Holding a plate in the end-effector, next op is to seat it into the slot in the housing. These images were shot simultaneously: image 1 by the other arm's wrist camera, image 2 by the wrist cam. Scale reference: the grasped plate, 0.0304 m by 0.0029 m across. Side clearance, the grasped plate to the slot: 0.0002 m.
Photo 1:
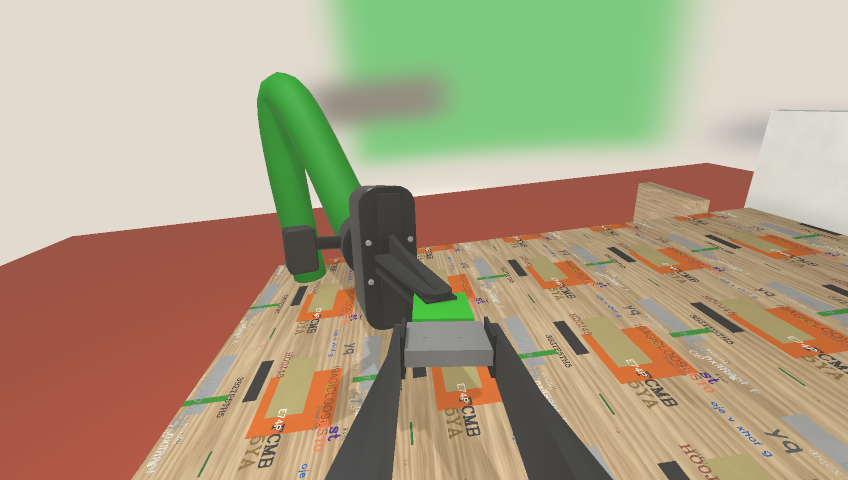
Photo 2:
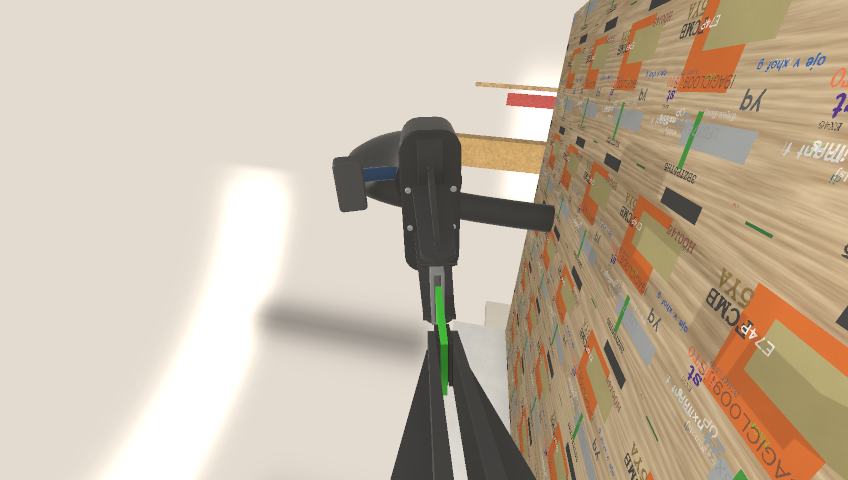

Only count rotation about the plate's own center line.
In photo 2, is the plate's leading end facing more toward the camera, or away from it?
away
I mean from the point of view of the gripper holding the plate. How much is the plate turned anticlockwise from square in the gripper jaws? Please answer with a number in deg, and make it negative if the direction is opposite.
1.4
